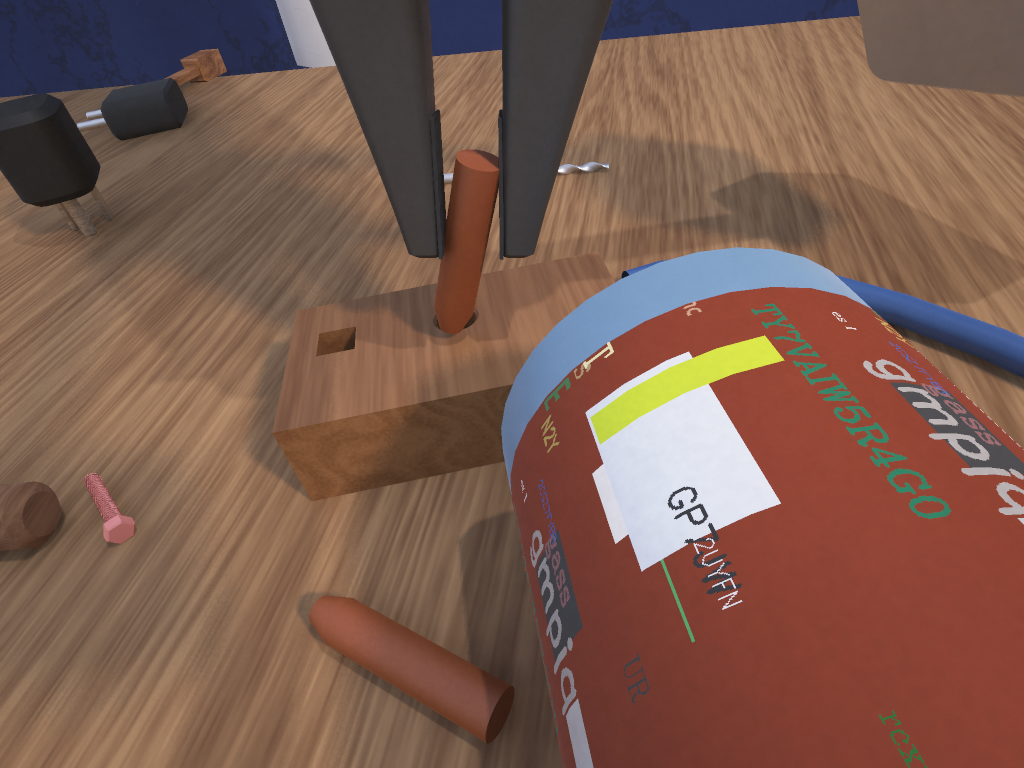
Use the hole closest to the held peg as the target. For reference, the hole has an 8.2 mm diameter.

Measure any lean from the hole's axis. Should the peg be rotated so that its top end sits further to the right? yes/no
no
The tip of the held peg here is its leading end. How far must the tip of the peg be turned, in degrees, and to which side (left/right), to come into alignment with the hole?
18 degrees, right
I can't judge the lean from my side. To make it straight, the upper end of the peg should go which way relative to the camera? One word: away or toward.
away
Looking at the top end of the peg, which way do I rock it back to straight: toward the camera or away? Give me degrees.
Away from the camera, 6°
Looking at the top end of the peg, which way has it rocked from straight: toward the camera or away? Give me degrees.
Toward the camera, 6°
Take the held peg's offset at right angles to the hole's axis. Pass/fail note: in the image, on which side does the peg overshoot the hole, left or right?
Left
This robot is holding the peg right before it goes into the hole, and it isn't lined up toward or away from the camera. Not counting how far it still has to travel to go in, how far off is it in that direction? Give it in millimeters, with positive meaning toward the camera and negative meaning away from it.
+5.8 mm
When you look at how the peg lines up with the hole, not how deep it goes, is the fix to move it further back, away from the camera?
Yes
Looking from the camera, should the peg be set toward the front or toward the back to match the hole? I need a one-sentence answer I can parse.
It should be set toward the back.
